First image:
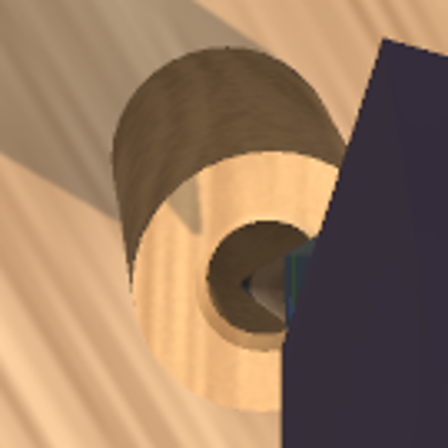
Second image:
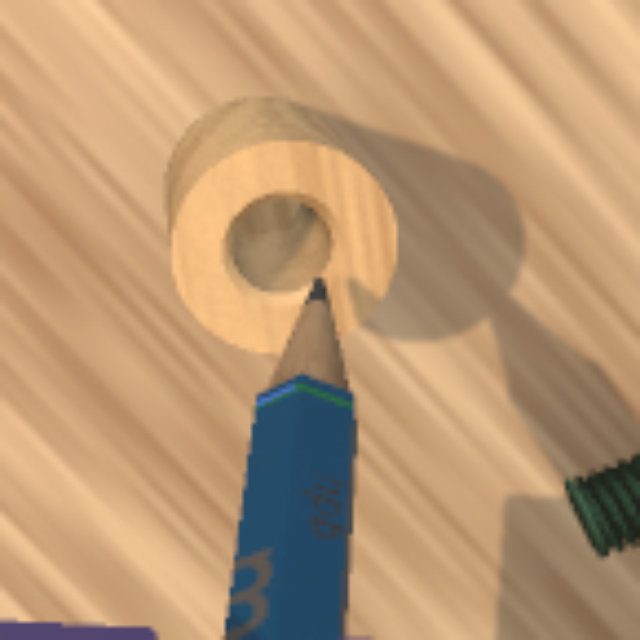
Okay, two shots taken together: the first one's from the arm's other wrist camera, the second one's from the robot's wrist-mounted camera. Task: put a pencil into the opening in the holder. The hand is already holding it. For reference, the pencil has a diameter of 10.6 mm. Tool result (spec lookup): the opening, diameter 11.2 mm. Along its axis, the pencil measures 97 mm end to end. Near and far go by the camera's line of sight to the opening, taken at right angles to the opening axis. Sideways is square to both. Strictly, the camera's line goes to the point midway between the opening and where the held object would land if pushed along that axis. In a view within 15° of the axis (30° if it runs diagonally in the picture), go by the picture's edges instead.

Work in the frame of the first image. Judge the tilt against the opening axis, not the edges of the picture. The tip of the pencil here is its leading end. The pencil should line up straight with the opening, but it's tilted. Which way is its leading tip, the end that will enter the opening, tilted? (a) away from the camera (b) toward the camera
a

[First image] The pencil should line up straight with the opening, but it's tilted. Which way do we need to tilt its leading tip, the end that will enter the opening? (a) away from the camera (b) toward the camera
b

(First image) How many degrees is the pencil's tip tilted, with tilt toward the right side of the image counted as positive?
-18.5°

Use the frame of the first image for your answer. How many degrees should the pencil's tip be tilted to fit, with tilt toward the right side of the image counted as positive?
18.5°

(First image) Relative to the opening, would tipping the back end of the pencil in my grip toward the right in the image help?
No

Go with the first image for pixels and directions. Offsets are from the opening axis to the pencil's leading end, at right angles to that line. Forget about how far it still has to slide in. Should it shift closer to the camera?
No

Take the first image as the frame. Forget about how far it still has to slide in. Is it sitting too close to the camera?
Yes

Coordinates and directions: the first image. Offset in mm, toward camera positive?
3 mm

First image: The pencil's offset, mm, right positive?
-2 mm

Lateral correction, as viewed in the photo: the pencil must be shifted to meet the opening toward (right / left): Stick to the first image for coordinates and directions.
Right
